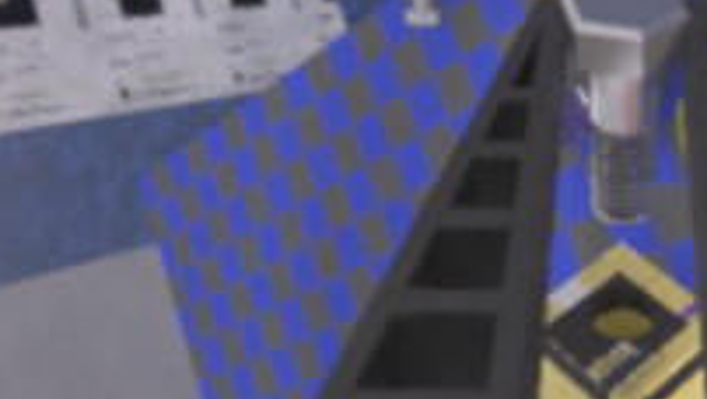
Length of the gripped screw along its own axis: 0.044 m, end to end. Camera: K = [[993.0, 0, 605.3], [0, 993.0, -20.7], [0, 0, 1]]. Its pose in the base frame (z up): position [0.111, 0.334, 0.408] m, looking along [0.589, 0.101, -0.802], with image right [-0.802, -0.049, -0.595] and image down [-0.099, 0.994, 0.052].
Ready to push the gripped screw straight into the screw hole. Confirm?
Not yet. Move the gripped screw 10 mm toward the camera. Then push it straight in.
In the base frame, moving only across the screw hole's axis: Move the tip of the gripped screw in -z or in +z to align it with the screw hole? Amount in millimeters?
+z, 7 mm
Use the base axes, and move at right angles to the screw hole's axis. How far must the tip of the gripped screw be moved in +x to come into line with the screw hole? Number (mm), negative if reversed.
-5
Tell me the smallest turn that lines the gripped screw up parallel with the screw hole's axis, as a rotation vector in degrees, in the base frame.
[0, 0, 0]
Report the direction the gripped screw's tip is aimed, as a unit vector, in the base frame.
[0.21, 0.91, -0.36]
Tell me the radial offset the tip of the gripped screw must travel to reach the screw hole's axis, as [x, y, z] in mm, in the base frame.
[-5.5, 4.1, 7.2]
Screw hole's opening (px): (623, 311)
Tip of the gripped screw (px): (623, 203)
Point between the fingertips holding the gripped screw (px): (624, 34)
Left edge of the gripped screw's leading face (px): (592, 203)
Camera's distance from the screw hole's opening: 19.2 cm
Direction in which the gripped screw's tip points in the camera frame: [0.01, 0.86, 0.50]
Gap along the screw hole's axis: 17 mm
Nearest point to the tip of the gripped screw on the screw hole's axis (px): (623, 243)
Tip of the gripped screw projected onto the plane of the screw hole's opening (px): (623, 270)
